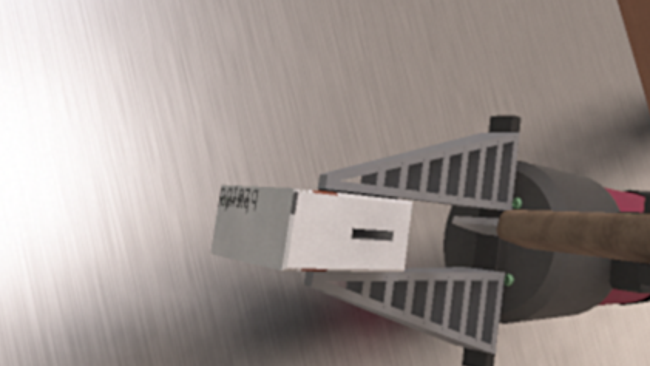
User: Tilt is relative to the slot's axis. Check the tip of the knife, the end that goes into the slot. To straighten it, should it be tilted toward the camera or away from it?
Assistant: Toward the camera

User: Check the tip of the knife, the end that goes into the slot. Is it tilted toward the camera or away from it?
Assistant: Away from it

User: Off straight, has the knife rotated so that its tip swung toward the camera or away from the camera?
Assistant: Away from the camera

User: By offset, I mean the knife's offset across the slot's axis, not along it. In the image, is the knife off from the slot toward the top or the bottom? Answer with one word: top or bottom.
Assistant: top

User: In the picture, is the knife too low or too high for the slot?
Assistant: It's too high in the picture.

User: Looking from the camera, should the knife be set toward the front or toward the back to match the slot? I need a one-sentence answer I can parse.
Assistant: It should be set toward the front.

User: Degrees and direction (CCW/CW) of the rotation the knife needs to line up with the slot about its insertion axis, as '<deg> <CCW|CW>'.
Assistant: 15 CCW

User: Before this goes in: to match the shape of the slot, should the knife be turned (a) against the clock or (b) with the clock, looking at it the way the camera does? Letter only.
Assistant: a
